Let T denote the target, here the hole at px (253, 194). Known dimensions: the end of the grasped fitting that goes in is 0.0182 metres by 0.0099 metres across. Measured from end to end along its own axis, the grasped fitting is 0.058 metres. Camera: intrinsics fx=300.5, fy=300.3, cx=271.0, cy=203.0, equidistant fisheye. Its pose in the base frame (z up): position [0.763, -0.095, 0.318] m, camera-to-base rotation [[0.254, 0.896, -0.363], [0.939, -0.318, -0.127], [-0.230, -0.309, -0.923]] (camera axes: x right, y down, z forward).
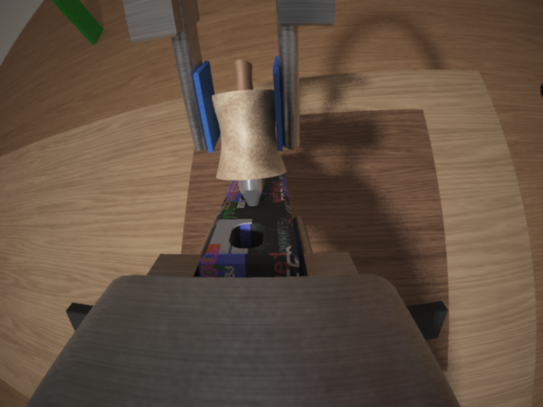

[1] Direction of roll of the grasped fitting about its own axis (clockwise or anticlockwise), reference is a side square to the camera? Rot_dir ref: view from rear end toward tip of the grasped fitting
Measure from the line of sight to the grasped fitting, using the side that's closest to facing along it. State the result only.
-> Clockwise
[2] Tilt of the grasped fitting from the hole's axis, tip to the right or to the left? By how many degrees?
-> 2° right
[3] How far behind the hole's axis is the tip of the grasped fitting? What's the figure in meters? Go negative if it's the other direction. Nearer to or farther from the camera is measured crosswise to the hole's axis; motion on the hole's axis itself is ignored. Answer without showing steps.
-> -0.016
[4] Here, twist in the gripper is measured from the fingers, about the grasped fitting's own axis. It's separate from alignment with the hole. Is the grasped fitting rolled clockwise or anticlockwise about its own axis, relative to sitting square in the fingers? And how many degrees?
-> 2° anticlockwise
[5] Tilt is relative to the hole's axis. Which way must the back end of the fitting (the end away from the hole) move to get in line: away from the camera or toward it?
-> Toward it
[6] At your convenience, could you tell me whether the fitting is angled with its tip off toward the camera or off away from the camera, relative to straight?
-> Toward
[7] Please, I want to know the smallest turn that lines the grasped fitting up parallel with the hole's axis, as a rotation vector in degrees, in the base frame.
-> [0, 6, -3]
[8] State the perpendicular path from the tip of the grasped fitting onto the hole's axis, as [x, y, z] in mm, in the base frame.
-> [-10.8, -1.0, -12.0]
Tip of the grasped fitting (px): (253,203)
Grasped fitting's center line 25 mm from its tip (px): (249,145)
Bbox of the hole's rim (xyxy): [241, 188, 265, 201]
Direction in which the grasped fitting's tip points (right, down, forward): [0.07, 0.97, 0.25]
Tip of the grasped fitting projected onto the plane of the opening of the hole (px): (253,206)
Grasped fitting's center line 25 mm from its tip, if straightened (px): (251,145)
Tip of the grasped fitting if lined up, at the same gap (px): (253,191)
